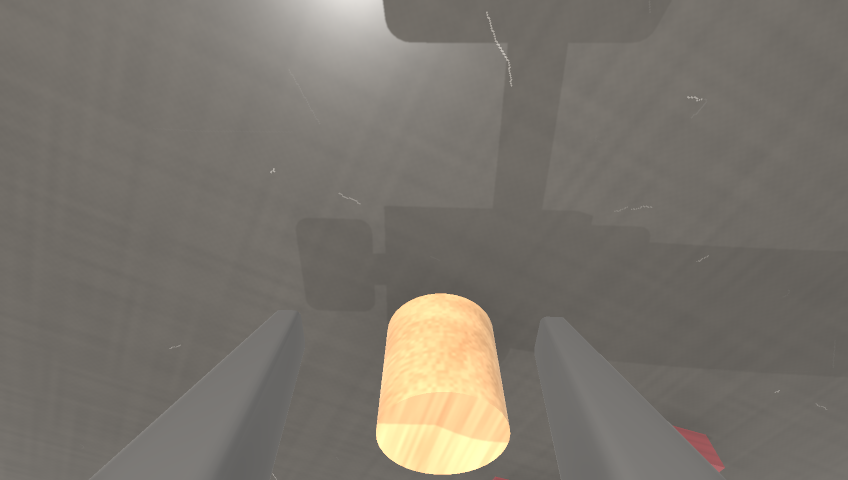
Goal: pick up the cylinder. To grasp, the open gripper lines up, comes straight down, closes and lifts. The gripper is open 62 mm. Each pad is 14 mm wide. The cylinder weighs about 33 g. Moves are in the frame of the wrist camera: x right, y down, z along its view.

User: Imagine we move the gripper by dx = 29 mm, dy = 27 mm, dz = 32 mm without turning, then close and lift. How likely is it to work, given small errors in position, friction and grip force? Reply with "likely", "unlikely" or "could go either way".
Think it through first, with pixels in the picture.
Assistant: Open fingertips: (415, 390) and (599, 394)
Their height above the table: 25 mm
Way in: a finger hits the cylinder at (399, 448).
Answer: unlikely
